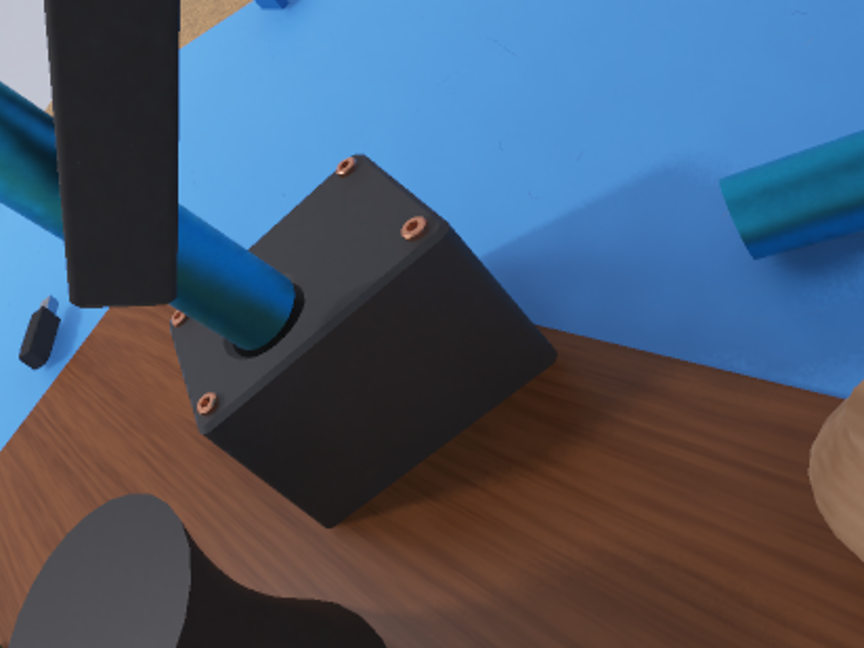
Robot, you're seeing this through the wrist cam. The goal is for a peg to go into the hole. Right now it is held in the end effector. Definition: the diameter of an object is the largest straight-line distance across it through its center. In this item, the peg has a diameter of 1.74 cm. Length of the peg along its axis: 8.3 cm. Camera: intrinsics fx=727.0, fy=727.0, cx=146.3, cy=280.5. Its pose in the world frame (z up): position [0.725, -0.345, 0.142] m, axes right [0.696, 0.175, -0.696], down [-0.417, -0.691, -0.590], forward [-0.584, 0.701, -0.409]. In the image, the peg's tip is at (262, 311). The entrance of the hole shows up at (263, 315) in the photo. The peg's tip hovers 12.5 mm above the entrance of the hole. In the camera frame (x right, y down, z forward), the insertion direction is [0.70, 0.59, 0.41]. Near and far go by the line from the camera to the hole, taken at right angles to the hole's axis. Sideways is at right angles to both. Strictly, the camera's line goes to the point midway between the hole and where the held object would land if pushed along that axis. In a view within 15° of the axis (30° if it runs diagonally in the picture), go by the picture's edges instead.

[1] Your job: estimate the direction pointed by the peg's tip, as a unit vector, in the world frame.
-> [0.10, 0.10, -0.99]
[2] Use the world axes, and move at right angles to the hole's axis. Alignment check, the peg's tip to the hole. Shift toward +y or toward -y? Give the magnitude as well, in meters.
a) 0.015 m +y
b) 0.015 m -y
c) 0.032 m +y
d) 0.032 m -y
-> a
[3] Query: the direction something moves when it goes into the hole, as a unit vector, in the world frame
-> [0.00, 0.00, -1.00]
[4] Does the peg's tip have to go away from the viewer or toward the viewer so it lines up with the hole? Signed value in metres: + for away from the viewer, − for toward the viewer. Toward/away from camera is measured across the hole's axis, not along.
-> 0.019
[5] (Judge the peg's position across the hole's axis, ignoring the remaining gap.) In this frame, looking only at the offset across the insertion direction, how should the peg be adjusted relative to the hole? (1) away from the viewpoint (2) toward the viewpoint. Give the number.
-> 1
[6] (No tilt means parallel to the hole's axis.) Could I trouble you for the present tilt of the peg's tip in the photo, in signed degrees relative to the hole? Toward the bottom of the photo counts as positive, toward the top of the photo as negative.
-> -8°
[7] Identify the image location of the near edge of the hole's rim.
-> (282, 333)
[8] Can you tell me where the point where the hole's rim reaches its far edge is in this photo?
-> (245, 299)
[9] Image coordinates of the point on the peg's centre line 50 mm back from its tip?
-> (63, 183)
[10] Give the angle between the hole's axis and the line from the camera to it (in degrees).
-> 57°
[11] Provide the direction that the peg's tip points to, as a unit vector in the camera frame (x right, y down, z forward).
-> [0.77, 0.47, 0.42]
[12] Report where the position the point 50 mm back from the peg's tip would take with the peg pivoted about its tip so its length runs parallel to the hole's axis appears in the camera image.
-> (85, 151)
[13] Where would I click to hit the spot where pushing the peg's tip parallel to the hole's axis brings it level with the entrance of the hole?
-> (299, 345)
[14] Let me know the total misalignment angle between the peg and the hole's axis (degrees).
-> 8°
